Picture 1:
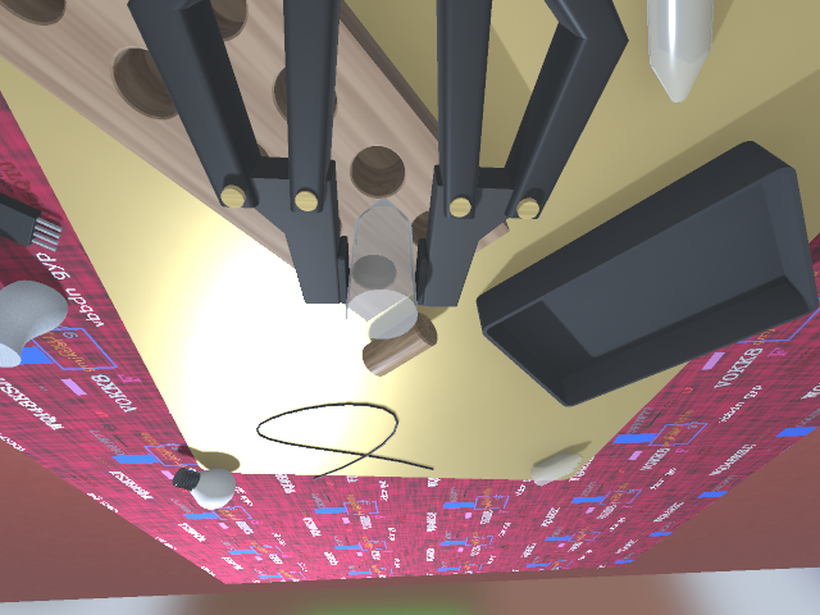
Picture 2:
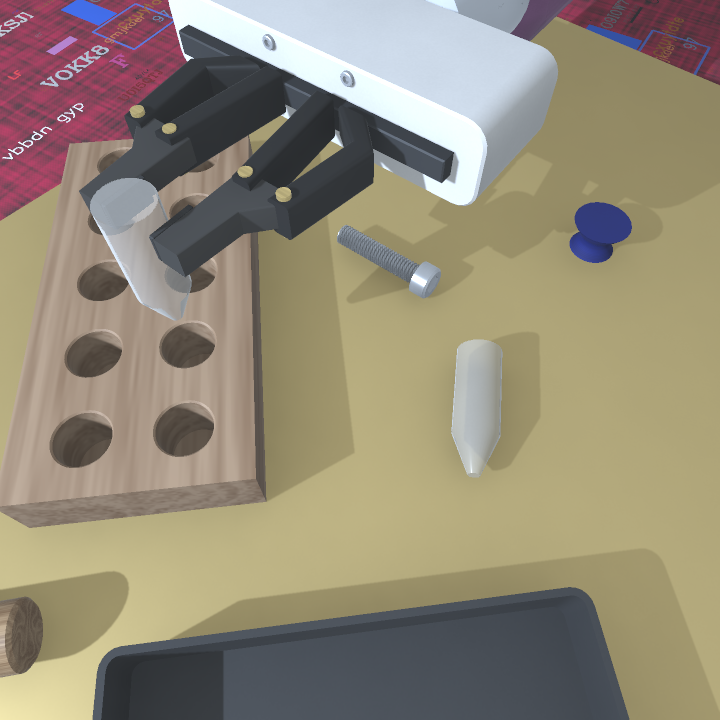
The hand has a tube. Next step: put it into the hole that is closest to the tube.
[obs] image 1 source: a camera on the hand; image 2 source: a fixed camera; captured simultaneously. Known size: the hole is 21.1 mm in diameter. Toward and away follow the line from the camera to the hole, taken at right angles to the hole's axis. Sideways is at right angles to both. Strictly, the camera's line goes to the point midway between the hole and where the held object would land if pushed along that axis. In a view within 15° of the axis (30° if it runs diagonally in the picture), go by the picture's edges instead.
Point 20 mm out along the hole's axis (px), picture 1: [376, 199]
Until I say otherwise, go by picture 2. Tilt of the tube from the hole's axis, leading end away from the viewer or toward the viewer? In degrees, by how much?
0°
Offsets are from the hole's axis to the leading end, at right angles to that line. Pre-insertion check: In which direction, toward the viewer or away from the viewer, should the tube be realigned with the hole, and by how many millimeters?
Away from the viewer, 2.4 mm
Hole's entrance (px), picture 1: [378, 173]
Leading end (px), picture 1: [383, 203]
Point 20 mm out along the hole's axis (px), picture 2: [174, 314]
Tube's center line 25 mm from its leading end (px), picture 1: [383, 246]
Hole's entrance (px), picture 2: [188, 343]
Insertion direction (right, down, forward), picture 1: [-0.03, -0.71, 0.70]
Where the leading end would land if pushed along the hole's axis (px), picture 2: [191, 347]
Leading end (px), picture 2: [176, 315]
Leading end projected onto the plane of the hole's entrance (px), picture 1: [384, 174]
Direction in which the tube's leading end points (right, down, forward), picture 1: [-0.04, -0.71, 0.70]
